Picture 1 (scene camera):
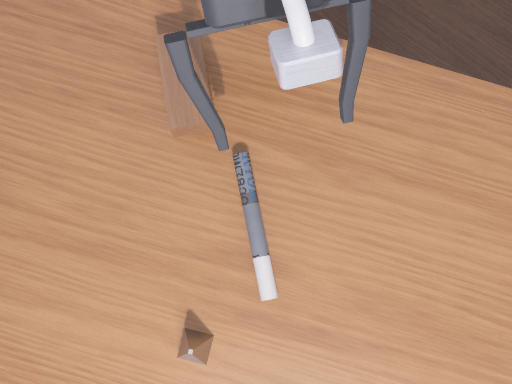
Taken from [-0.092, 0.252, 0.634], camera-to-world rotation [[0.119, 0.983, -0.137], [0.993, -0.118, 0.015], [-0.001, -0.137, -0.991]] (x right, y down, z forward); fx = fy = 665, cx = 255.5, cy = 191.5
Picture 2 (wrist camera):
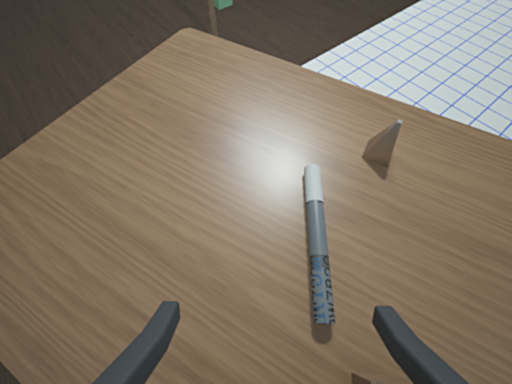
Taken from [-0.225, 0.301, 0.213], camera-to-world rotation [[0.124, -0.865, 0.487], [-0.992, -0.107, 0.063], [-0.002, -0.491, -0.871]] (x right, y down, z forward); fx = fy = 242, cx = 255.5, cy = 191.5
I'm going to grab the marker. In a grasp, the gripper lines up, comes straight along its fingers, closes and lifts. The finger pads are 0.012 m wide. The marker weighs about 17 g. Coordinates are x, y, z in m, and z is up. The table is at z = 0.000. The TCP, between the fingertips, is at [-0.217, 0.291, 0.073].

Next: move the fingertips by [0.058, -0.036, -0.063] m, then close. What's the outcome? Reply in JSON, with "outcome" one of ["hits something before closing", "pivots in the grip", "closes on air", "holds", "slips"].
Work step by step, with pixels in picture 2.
Open fingertips: [259, 245] and [376, 248]
Their height above the table: 0.010 m
Way in: clear.
The fingers overlap it by 0.014 m from their tips.
Width at the pads: 0.015 m
Once gripped, the pads press on it head-on.
Weight: about 17 g
Center of mass: [317, 233]
The pads can hold that.
Answer: {"outcome": "holds"}

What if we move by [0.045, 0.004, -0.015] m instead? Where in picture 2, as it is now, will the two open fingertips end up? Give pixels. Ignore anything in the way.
[198, 236] and [349, 238]

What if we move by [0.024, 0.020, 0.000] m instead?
[158, 259] and [332, 262]
